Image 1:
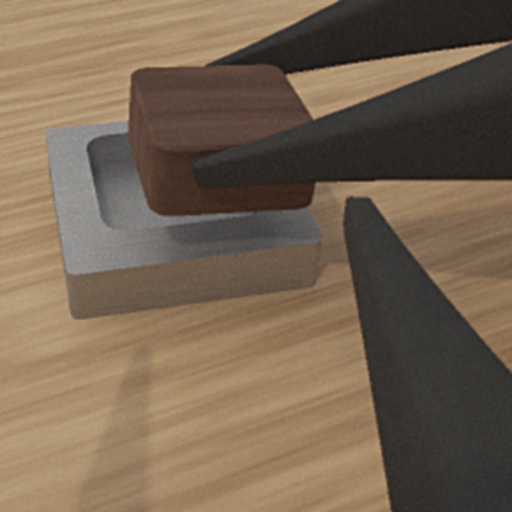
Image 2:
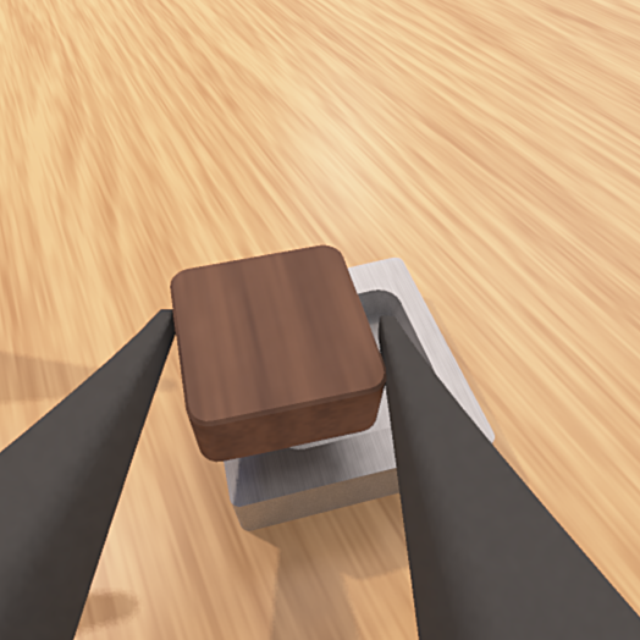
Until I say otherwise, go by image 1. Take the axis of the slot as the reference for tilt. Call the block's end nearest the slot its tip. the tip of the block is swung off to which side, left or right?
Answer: left
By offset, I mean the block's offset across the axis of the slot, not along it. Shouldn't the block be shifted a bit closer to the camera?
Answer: No
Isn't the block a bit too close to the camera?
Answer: Yes
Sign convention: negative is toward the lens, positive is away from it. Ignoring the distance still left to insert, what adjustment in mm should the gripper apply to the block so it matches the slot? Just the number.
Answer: 19.2
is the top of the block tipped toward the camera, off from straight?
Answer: no
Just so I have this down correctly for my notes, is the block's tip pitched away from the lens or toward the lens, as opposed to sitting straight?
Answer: Toward
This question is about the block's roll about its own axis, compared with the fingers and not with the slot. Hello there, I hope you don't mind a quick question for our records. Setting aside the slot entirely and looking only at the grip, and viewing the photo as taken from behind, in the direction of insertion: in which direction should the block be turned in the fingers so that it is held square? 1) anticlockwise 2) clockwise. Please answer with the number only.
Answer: 2
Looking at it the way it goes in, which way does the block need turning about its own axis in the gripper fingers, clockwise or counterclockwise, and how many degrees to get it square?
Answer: 15° clockwise
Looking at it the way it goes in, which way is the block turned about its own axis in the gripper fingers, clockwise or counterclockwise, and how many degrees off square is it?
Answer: 15° counterclockwise
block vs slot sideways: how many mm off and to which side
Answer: 13.3 mm, right
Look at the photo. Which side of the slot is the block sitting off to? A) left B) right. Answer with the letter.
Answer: B
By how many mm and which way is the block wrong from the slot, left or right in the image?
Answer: 13.3 mm right
